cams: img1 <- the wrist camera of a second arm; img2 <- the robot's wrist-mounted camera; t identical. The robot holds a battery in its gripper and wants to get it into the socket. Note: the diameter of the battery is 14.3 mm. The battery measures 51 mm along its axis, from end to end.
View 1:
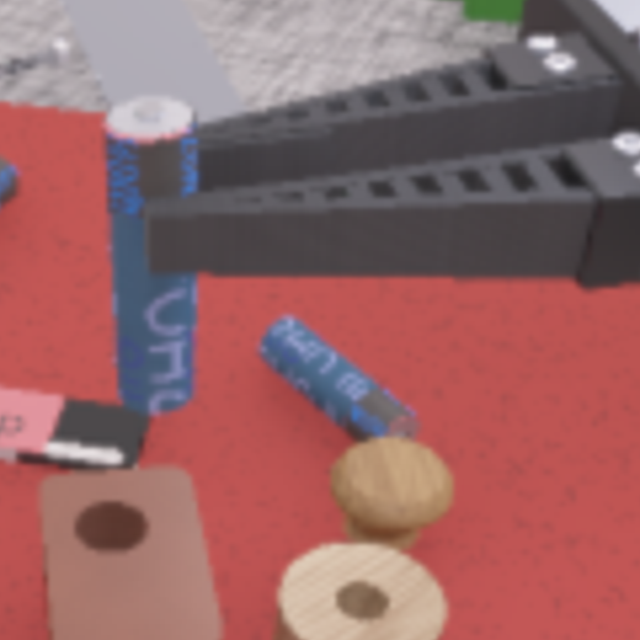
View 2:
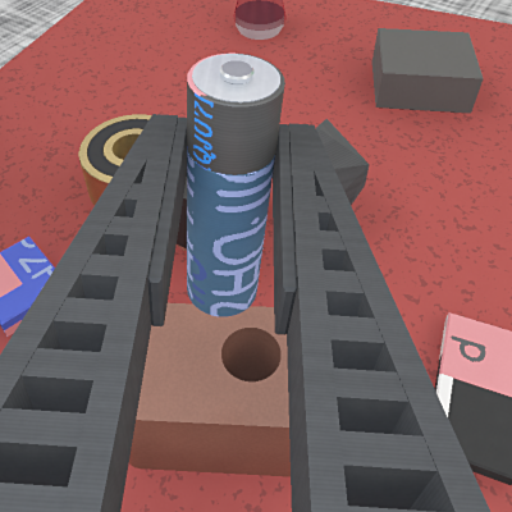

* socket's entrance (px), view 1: [111, 526]
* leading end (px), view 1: [156, 392]
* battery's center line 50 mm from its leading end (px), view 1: [149, 116]
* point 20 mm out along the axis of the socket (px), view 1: [112, 453]
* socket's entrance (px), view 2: [251, 353]
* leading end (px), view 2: [222, 288]
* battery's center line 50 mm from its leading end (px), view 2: [236, 76]
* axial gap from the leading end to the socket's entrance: 39 mm
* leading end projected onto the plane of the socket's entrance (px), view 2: [225, 379]
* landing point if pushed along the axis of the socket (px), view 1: [149, 544]

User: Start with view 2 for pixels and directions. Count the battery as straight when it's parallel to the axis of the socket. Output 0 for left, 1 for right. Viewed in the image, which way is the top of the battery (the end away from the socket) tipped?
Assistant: 1

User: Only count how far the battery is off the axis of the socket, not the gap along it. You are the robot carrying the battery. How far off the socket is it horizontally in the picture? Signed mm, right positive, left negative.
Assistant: -7 mm

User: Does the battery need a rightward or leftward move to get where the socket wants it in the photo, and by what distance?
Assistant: Rightward, 7 mm

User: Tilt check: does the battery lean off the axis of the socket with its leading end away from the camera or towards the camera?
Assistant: towards

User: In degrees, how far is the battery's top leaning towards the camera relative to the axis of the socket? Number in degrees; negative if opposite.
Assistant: -3

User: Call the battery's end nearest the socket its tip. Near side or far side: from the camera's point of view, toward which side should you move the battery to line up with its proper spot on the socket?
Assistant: Far side

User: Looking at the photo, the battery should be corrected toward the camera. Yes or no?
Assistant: No
